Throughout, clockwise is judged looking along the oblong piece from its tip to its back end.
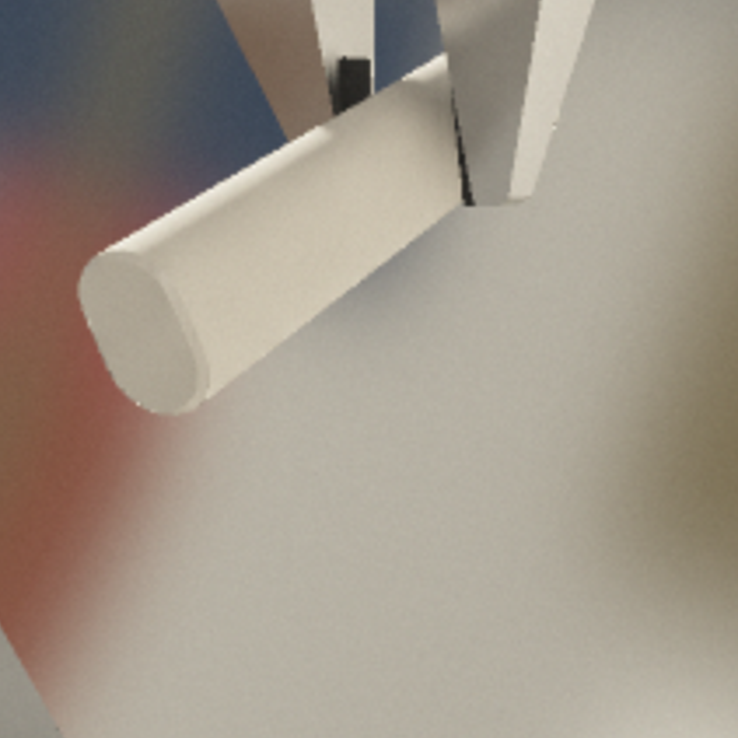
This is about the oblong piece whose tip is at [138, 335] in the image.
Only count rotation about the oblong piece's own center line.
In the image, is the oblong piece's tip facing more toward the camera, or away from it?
Toward
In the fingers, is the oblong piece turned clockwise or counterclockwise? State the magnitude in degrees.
Counterclockwise, 13°
